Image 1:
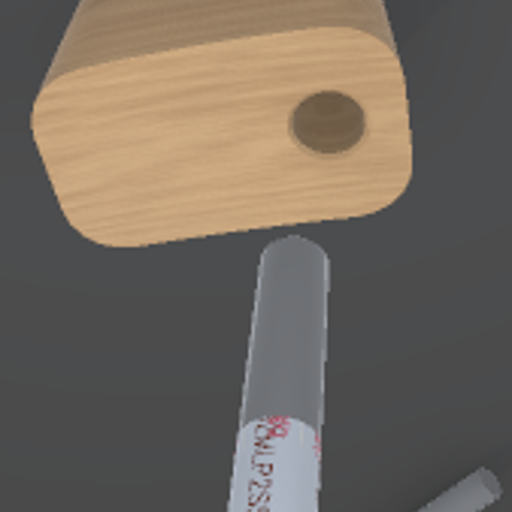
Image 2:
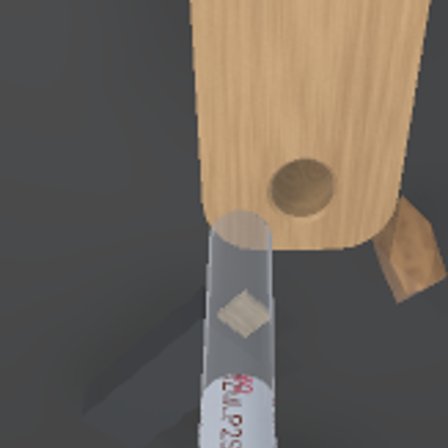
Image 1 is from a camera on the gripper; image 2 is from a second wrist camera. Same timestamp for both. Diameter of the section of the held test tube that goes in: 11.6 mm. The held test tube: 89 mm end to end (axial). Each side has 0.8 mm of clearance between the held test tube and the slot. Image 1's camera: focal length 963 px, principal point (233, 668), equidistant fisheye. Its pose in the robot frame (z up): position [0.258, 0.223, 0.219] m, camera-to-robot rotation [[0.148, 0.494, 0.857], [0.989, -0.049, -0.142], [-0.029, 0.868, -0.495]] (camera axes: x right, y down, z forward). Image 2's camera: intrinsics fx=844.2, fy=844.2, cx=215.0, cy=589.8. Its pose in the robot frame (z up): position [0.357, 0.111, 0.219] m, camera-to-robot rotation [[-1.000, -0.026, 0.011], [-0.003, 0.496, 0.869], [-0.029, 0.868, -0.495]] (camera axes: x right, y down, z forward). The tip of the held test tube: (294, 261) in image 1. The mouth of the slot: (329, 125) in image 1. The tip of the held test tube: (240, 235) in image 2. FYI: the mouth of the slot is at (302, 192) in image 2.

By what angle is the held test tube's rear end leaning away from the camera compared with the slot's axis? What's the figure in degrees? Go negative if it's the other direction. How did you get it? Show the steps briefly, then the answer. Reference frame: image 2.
Leading end at (240, 235)
50 mm back along its center line: (237, 431)
If it were straight, that would be at (236, 445)
The difference has a component of 13.4 px nearer to the camera
At about 4.19 px/mm, that's 13.4 / 4.19 = 3.2 mm
Its rear end leans asin(3.2 / 50) = 4° that way, so its leading end points further from the camera
Final answer: -4
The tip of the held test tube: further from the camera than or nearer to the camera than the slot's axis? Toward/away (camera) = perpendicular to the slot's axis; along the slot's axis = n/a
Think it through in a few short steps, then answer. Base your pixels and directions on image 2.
Image 2: leading end at (240, 235), slot at (302, 192)
Image 1: leading end at (294, 261), slot at (329, 125)
Let g be the gap along the axis, d the offset away from image 2's camera, and s the offset to the right in image 2
s ≈ -12.4 mm
In image 2 it looks 6.5 mm out along the axis: 0.58 g + 0.82 d + 0.04 s = 6.5
In image 1 it looks -8.0 mm across the axis (right is positive): 1.0 d - 0.07 s = -8.0
Solving: g = 24.6 mm, d = -8.9 mm
Final answer: Nearer
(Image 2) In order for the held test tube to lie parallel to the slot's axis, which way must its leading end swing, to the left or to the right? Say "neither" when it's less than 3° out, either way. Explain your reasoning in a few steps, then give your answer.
Leading end at (240, 235)
50 mm back along its center line: (237, 431)
If it were straight, that would be at (236, 445)
The difference has a component of 2.2 px to the right
At about 6.41 px/mm, that's 2.2 / 6.41 = 0.3 mm
Its rear end leans asin(0.3 / 50) = 0° that way
Final answer: neither
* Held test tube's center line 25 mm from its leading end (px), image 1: (286, 356)
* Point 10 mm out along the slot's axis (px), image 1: (331, 151)
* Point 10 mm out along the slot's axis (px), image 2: (304, 223)
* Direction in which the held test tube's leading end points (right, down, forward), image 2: [0.03, -0.83, 0.55]
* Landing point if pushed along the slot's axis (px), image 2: (242, 154)
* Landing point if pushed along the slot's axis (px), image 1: (292, 187)
